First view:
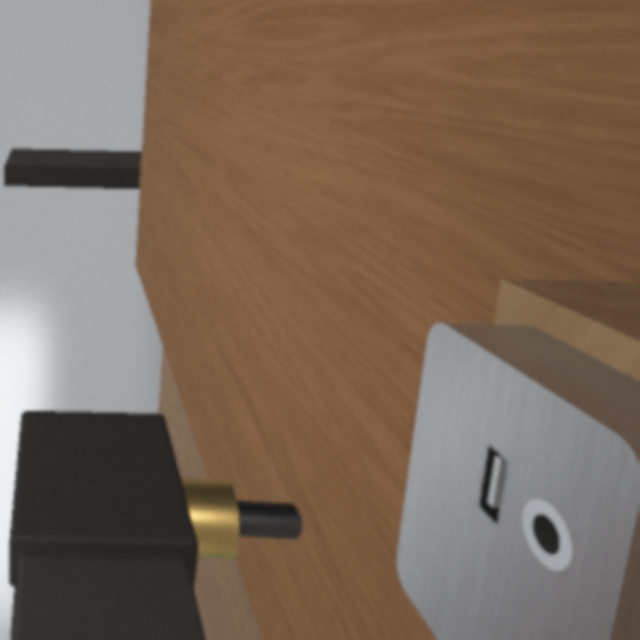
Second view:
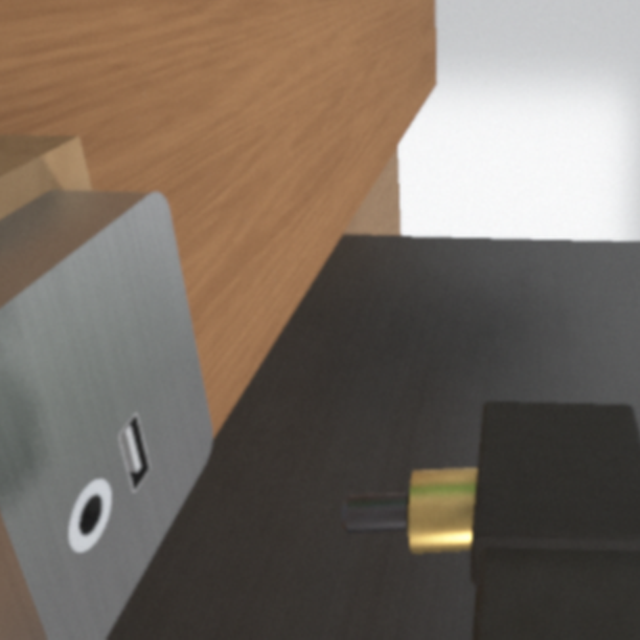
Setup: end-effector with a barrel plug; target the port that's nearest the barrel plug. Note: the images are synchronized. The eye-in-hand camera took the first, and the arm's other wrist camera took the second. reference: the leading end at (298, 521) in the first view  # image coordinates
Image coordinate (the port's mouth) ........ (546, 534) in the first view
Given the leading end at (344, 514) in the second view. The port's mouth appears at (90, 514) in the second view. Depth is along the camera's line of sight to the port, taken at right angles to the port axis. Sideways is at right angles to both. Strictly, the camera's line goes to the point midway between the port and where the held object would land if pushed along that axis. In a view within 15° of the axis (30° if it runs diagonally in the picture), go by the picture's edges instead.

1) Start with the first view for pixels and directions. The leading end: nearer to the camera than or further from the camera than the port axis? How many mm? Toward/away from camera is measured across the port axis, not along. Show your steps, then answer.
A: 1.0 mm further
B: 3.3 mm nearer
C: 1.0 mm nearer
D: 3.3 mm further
The first view: leading end at (298, 521), port at (546, 534)
The second view: leading end at (344, 514), port at (90, 514)
Let g be the gap along the axis, d the offset away from the first view's camera, and s the offset downward in the first view
s ≈ -0.9 mm
In the first view it looks 33.3 mm out along the axis: 0.82 g + 0.57 d = 33.3
In the second view it looks -1.0 mm across the axis (down is positive): -1.0 d - 0.05 s = -1.0
Solving: g = 39.9 mm, d = 1.0 mm
Answer: A
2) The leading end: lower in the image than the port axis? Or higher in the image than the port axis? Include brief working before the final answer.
Leading end at (298, 521), port at (546, 534)
Gap along the axis ≈ 39.8 mm
Pushed straight in, it lands at (540, 527)
Its miss has a component of 6.4 px toward the top of the picture
Scale that way ≈ 7.12 px/mm
Offset = 6.4 / 7.12 = 0.9 mm
Answer: higher
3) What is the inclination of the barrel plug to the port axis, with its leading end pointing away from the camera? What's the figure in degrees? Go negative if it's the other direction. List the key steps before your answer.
Leading end at (298, 521)
10 mm back along its center line: (237, 518)
If it were straight, that would be at (238, 519)
The difference has a component of 1.1 px further from the camera
At about 1.61 px/mm, that's 1.1 / 1.61 = 0.7 mm
Its rear end leans asin(0.7 / 10) = 4° that way, so its leading end points nearer to the camera
Answer: -4
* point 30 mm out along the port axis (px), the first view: (362, 529)
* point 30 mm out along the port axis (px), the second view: (280, 519)
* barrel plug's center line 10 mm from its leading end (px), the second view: (407, 511)
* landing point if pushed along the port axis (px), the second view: (96, 508)
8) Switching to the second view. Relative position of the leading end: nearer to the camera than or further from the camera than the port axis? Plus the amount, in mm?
1.0 mm further
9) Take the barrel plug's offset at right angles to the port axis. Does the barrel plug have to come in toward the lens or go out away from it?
in
